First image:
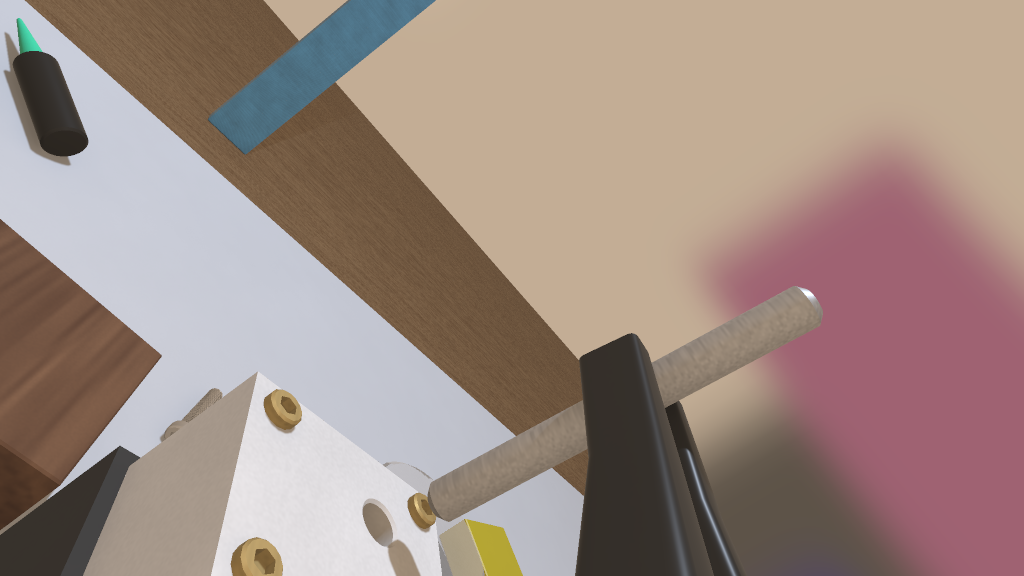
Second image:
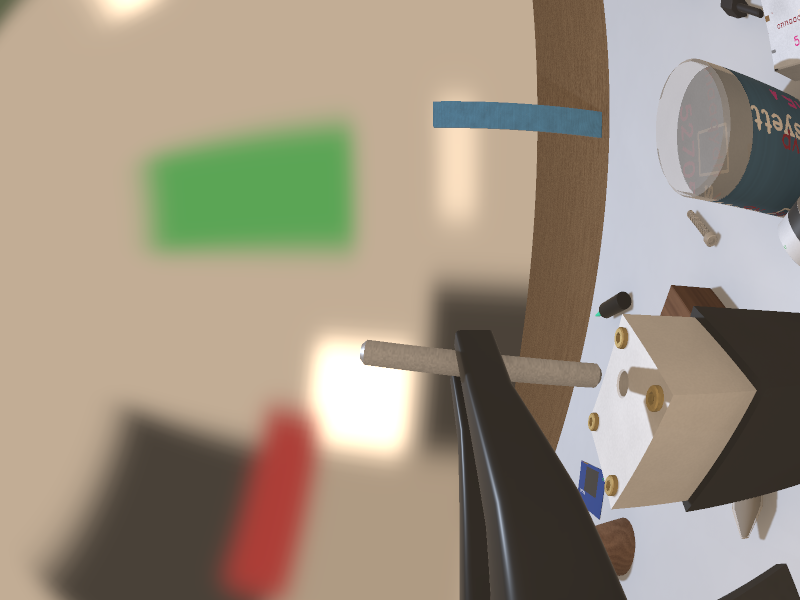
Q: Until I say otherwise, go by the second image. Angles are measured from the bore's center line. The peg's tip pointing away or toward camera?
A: away

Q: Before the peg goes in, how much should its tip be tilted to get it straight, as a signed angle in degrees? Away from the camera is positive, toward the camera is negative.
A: -4°

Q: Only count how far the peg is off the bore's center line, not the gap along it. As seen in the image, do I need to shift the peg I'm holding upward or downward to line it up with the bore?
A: downward

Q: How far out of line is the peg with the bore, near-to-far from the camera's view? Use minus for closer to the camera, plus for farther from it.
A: -2.2 mm

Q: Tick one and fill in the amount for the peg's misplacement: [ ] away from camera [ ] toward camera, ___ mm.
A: Toward camera, 2.2 mm

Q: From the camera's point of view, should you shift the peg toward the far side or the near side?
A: The far side

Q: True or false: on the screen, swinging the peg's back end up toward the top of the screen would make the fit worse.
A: True
